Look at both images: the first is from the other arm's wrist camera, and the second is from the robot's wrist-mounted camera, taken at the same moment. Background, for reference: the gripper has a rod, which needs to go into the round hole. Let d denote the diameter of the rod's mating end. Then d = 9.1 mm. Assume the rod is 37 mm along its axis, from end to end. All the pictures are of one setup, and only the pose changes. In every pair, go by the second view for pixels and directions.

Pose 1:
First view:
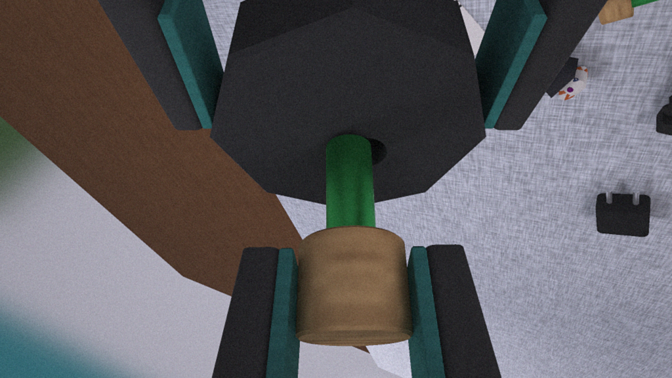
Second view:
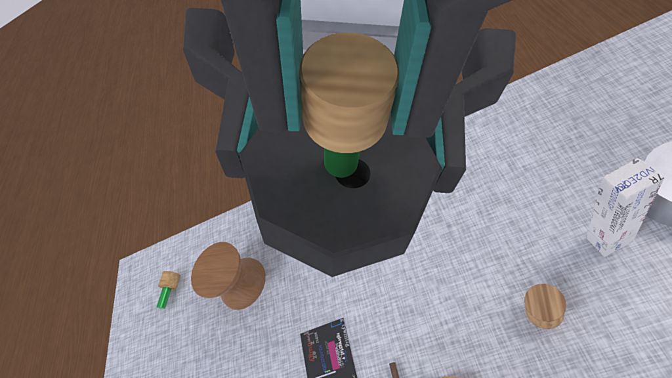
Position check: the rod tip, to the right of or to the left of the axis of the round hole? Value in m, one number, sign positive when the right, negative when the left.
-0.003

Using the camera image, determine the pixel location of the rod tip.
(340, 162)

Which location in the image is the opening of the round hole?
(352, 172)

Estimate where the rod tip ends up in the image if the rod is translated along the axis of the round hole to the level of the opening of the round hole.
(340, 163)

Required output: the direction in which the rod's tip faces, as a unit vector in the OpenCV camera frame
[-0.03, 0.41, 0.91]

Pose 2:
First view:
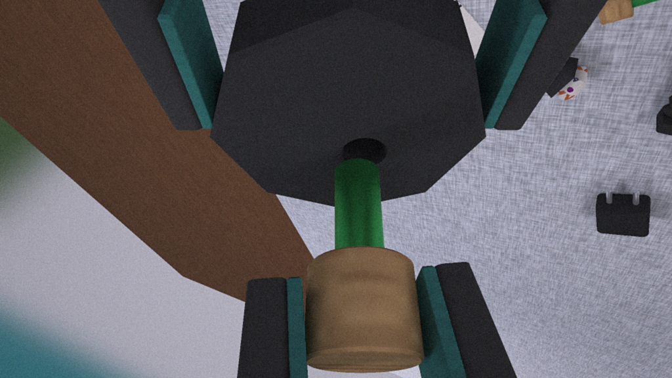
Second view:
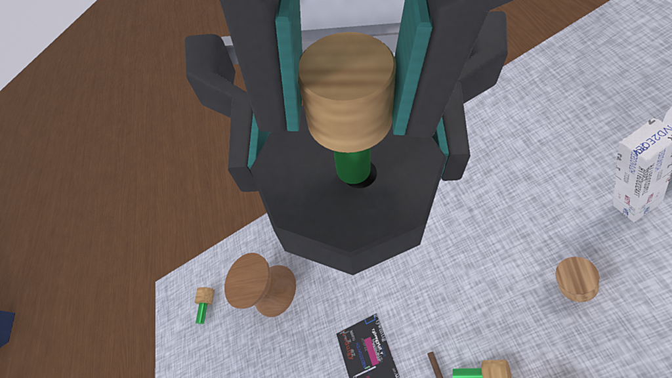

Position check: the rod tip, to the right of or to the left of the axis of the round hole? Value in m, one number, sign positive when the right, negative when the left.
-0.002

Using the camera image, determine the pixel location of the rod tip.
(353, 169)

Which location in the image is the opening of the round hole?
(359, 173)

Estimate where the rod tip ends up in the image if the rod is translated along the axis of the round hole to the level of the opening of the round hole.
(354, 177)

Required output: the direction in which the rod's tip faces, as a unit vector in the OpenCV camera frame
[0.08, 0.49, 0.87]

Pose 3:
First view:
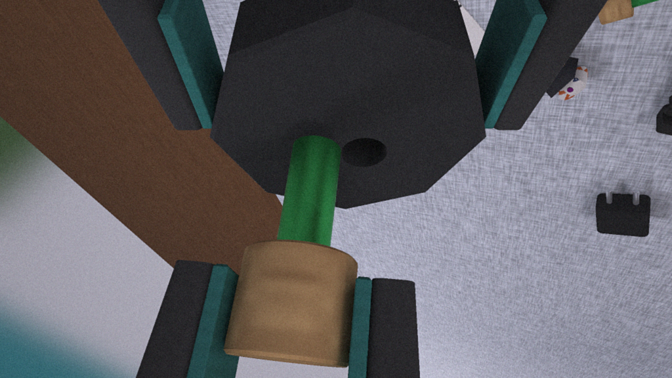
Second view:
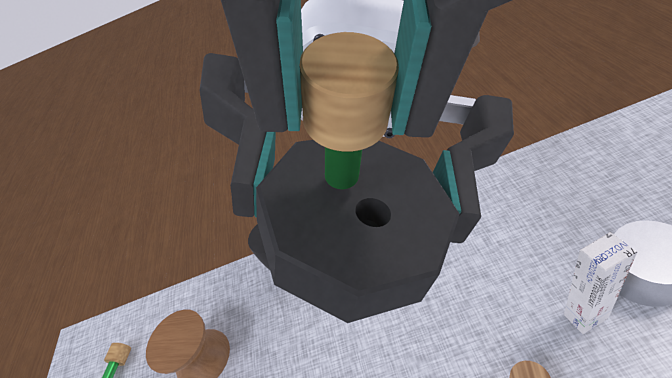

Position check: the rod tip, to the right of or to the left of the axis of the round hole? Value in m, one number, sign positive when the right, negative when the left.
-0.011

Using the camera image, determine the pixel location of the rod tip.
(341, 175)

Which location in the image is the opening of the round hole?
(373, 212)

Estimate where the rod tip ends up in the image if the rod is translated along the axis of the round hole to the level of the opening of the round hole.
(339, 187)

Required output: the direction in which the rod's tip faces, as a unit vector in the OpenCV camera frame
[-0.03, 0.55, 0.83]
